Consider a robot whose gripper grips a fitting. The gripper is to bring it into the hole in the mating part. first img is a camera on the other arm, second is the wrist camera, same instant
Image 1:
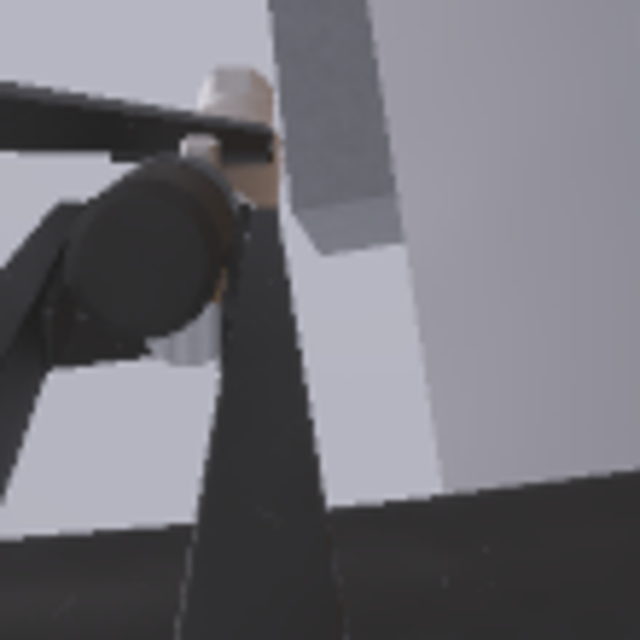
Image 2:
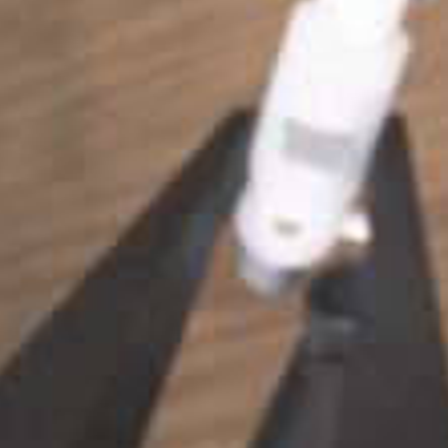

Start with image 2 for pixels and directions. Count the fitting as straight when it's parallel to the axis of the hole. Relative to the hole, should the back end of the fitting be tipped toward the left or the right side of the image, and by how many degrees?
Toward the left side, 20 degrees
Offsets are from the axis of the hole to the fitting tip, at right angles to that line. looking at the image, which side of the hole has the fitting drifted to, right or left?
left
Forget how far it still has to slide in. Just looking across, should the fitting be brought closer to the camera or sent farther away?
closer
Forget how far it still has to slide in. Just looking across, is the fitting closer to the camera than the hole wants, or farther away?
farther away
